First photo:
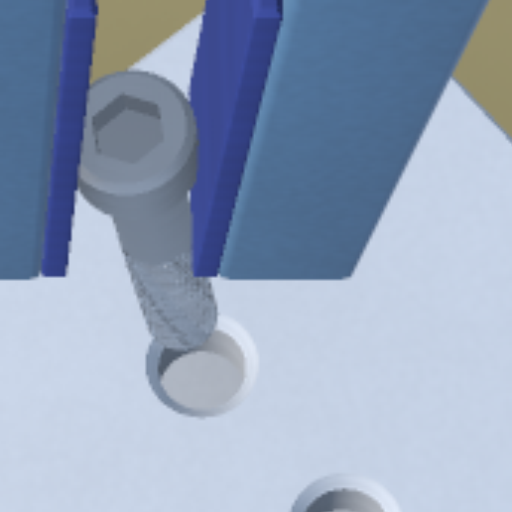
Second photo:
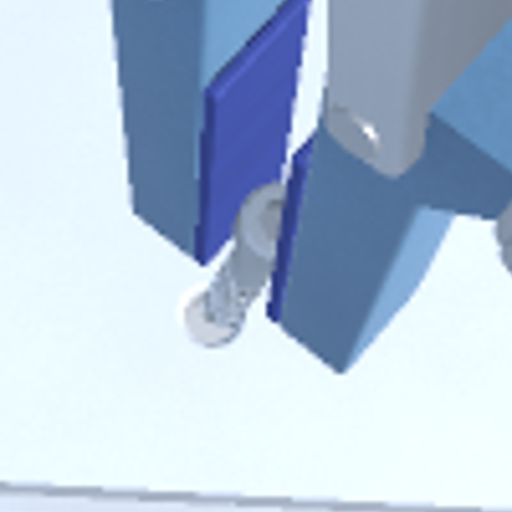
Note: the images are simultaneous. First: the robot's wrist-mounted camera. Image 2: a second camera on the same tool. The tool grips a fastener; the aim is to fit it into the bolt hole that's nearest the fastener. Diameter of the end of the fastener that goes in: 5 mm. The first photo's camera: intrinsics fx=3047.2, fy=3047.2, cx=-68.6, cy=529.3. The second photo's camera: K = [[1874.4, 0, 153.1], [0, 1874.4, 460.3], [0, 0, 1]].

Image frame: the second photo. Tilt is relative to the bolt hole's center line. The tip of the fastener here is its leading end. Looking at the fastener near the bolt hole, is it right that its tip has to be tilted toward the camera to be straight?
Yes
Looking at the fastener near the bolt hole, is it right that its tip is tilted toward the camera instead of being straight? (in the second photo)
No
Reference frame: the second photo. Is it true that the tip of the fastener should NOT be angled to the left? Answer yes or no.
yes
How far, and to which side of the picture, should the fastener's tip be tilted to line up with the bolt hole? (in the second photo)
4.9° to the right
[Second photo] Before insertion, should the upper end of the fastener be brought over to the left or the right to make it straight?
left
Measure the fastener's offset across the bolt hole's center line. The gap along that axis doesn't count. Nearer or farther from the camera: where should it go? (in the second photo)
farther
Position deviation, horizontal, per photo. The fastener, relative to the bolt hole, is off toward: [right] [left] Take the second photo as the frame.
Right
